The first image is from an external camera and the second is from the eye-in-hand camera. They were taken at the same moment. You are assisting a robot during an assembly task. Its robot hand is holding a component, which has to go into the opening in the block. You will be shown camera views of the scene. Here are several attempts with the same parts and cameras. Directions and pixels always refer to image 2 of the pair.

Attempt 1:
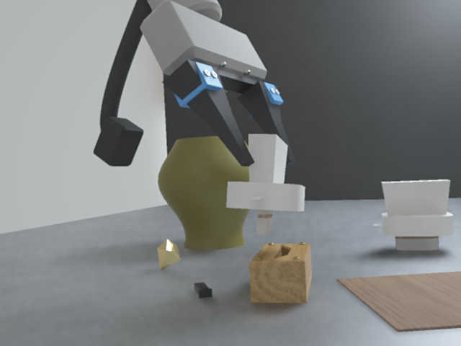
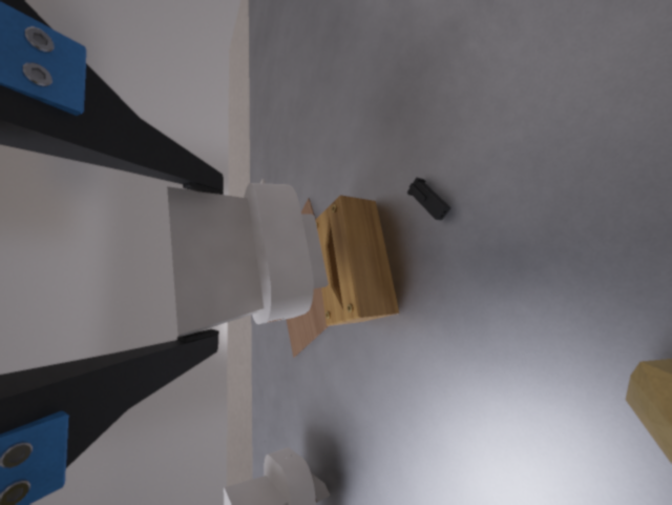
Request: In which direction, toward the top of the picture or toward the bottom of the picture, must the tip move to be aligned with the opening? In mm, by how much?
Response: 6 mm down
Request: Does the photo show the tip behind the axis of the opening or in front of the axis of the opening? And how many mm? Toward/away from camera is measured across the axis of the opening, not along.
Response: 9 mm in front
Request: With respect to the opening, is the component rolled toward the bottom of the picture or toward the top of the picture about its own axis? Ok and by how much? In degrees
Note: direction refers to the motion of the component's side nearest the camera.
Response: 2° down

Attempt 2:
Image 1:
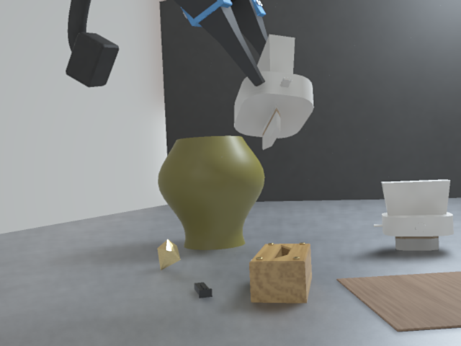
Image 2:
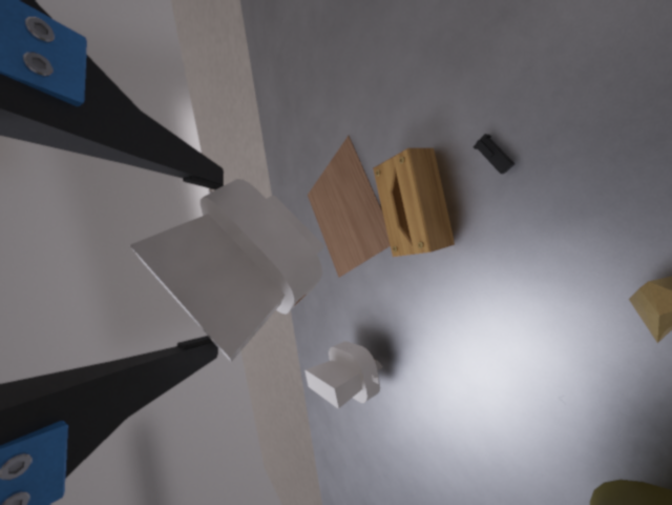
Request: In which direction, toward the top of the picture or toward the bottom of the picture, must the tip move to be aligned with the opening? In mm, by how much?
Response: 1 mm down
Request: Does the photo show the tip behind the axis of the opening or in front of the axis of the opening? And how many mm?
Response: 3 mm in front
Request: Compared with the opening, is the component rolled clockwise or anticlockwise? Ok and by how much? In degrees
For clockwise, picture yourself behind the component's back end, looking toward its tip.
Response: 23° anticlockwise

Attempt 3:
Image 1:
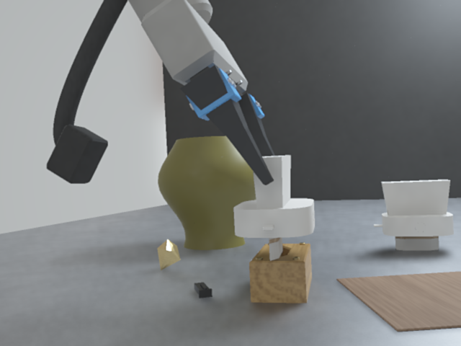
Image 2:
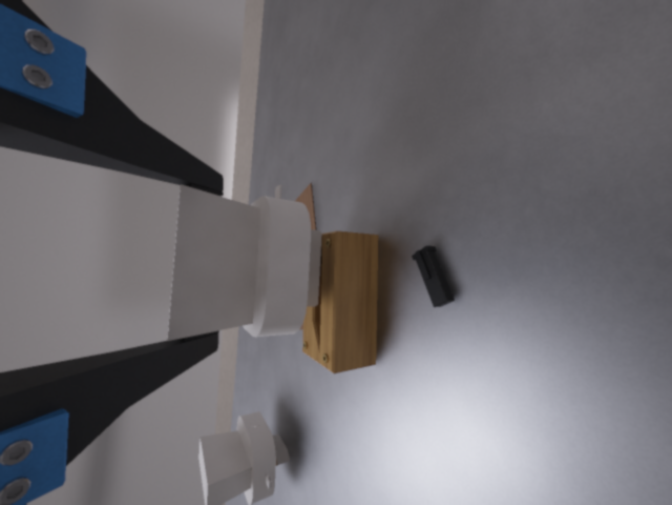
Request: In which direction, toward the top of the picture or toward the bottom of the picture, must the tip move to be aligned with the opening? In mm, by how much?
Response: 15 mm down
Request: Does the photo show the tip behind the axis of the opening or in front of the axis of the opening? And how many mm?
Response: 3 mm in front
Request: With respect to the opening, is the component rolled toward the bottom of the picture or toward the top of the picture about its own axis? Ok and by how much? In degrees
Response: 0°
